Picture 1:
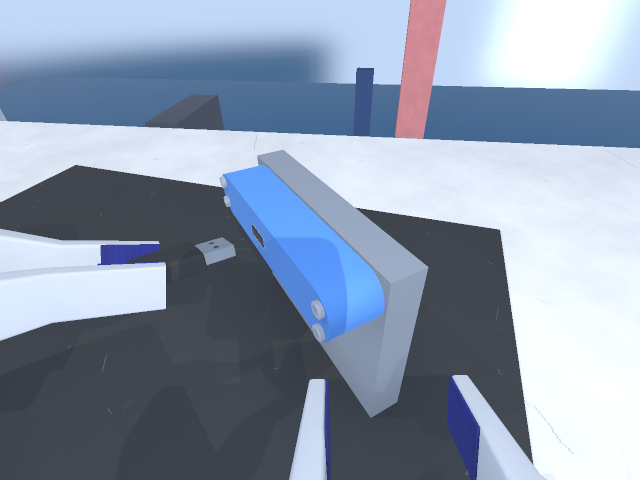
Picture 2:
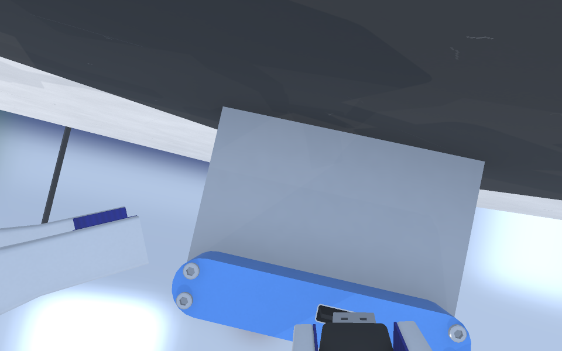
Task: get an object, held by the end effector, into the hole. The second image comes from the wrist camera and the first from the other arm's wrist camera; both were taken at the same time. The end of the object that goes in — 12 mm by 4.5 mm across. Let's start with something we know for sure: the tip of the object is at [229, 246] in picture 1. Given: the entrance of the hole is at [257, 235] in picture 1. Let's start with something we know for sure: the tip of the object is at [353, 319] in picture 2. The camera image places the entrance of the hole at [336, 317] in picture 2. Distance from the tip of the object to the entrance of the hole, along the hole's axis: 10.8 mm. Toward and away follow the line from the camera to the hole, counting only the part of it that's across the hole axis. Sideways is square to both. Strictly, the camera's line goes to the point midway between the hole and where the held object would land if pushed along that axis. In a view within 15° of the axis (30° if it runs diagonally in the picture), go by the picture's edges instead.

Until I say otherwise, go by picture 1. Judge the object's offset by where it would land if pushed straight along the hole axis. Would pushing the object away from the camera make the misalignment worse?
Yes
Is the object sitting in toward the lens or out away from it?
out
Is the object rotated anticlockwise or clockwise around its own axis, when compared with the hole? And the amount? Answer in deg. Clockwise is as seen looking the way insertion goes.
Anticlockwise, 14.8°
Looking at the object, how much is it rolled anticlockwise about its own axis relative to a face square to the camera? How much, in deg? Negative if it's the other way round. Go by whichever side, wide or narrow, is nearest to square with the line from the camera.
-21.6
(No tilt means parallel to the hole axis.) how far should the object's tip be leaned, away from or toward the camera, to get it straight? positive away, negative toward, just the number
-7.9°
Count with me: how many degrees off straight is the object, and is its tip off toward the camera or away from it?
7.9 degrees, away from the camera.
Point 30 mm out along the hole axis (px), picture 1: [178, 260]
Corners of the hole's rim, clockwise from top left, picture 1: [250, 222], [263, 238], [264, 249], [252, 232]
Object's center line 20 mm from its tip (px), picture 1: [176, 262]
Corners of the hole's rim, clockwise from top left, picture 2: [319, 304], [357, 313], [354, 329], [315, 320]
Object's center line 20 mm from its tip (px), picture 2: [355, 348]
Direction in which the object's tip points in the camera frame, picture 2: [0.16, 0.00, 0.99]
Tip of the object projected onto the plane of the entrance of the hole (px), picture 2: [348, 309]
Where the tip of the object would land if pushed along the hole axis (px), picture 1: [255, 237]
